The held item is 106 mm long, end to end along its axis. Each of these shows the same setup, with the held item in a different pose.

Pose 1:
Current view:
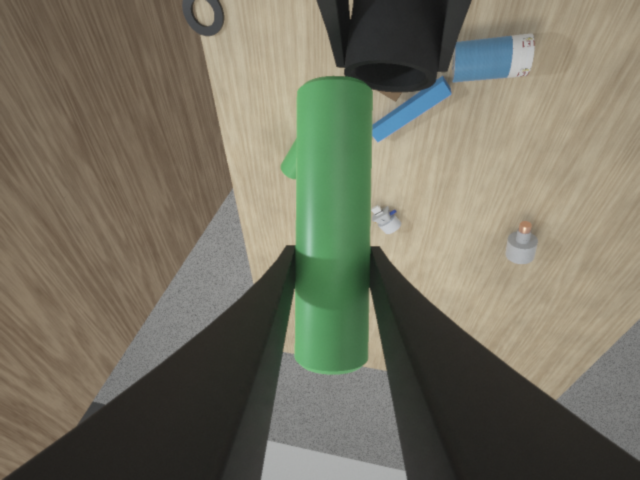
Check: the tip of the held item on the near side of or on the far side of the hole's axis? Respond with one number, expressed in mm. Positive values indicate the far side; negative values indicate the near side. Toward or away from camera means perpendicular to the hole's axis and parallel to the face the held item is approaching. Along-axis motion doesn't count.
-14
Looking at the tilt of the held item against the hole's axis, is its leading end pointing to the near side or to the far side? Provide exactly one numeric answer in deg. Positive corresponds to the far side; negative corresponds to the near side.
+4
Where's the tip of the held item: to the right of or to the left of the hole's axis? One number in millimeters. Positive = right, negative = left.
-21
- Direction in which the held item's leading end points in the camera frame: [0.01, -1.00, -0.04]
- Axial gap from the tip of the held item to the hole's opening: 11 mm

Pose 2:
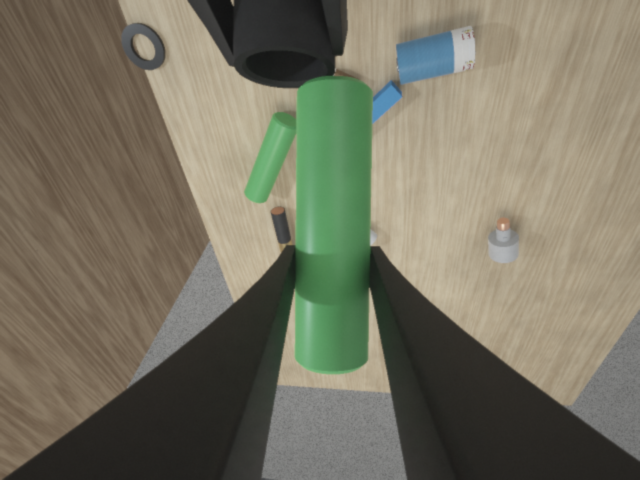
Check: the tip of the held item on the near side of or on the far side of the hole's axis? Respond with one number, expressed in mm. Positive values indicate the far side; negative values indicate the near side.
0
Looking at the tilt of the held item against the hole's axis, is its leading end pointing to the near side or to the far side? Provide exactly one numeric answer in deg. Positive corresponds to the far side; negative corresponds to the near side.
0
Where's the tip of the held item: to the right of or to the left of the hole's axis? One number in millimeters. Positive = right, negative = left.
+19
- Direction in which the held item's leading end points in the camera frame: [0.01, -1.00, -0.04]
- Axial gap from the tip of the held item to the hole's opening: 6 mm

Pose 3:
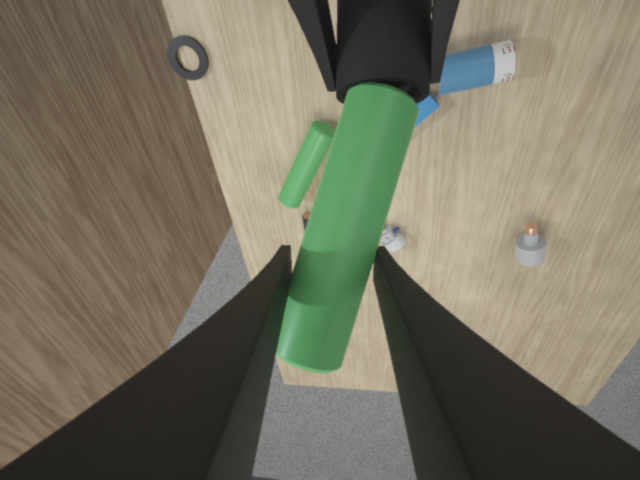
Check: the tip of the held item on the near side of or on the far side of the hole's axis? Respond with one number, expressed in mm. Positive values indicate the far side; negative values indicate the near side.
-7
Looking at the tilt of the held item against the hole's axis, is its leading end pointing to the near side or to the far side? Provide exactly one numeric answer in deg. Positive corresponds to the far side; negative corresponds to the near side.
+5
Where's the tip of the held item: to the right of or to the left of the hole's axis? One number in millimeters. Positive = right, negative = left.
+1
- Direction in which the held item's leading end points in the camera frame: [0.29, -0.96, 0.01]
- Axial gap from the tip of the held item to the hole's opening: 4 mm
